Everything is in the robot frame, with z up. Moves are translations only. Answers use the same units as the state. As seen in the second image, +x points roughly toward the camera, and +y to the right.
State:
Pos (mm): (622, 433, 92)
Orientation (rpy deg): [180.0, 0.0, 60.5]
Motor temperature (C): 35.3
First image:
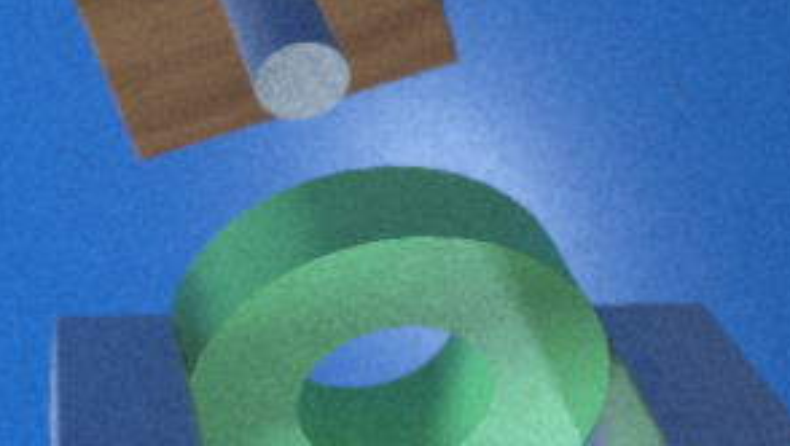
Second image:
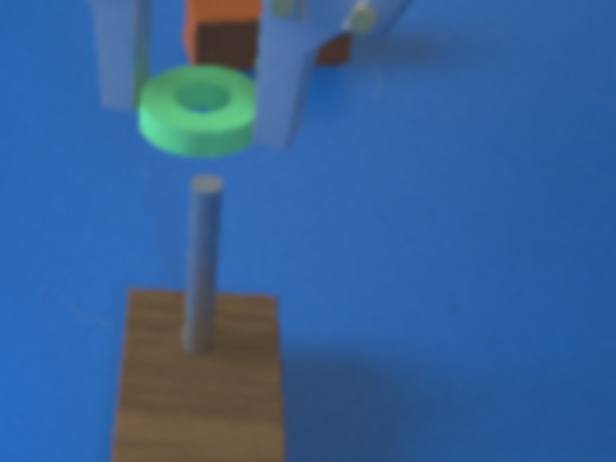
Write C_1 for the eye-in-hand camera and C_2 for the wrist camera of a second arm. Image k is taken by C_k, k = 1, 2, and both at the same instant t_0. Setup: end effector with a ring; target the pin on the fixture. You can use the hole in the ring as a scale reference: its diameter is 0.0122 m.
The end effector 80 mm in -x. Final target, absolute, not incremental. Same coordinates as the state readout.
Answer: (542, 433, 92)
